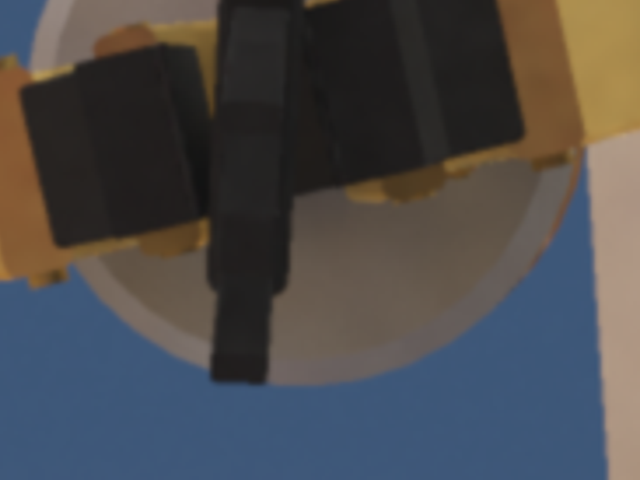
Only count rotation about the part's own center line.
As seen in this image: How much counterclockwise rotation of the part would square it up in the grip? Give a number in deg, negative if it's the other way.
16.8

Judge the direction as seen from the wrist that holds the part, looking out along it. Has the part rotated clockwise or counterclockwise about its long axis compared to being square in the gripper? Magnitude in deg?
counterclockwise, 16.8°
